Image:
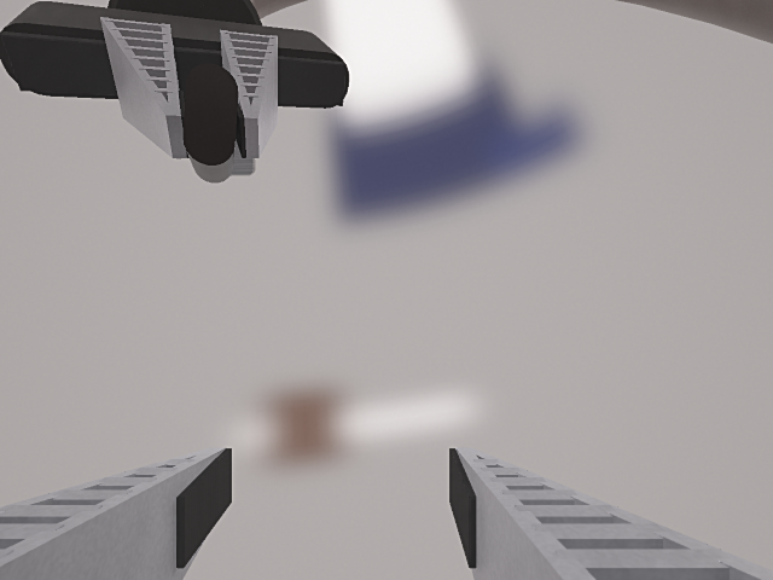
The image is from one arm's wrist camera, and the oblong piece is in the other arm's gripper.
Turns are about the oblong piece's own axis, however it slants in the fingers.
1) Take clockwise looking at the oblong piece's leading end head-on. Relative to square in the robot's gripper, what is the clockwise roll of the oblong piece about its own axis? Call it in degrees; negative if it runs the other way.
+11
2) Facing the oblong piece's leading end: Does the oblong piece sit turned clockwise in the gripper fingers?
Yes
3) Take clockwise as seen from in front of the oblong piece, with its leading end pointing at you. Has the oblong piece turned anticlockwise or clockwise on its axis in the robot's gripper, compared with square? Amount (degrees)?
11° clockwise
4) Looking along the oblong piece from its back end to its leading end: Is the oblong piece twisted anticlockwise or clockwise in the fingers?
Anticlockwise
